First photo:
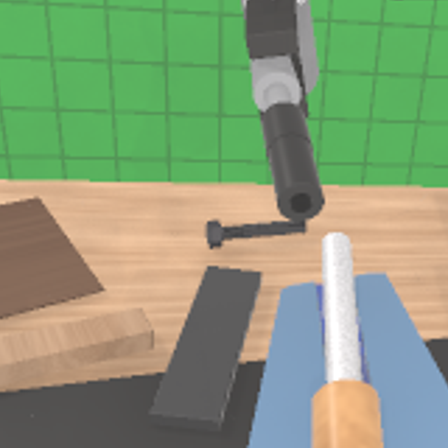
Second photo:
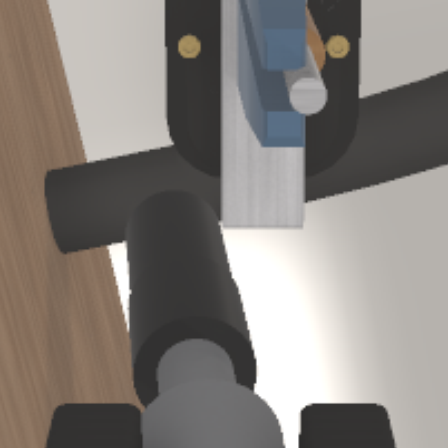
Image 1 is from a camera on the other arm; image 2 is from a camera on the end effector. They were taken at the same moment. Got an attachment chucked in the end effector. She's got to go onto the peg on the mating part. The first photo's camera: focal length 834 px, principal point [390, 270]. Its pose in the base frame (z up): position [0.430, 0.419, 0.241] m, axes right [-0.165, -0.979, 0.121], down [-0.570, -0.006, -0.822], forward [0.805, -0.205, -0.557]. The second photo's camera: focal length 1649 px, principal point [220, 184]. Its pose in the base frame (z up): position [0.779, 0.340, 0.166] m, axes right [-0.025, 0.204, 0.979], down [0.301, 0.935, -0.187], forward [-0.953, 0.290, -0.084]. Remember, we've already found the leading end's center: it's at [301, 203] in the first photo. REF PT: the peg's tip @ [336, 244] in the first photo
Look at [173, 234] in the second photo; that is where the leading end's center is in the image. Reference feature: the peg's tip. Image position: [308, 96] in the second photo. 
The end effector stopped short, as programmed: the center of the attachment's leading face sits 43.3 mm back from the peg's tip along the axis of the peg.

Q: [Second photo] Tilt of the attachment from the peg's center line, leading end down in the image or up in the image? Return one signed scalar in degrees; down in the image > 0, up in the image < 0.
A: -7
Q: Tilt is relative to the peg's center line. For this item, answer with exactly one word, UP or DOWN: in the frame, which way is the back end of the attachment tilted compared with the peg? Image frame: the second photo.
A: DOWN
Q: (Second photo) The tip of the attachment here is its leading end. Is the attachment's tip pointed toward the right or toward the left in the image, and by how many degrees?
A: Toward the left, 5°
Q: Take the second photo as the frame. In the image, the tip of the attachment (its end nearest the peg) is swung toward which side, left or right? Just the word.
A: left
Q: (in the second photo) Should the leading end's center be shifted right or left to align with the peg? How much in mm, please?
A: Right, 17.8 mm
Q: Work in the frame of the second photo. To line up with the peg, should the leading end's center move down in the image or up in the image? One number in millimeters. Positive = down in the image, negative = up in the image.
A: -8.7
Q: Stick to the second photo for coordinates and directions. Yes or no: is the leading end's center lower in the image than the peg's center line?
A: Yes
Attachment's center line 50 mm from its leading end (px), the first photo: [278, 96]
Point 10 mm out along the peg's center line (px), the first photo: [334, 213]
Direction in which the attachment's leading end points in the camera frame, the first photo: [0.21, 0.65, -0.73]
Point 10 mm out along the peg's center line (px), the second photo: [312, 108]
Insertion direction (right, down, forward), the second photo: [0.00, -0.22, 0.97]
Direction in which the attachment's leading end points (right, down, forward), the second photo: [-0.08, -0.33, 0.94]
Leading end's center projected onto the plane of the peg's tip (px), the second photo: [181, 156]
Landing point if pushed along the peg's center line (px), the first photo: [301, 324]
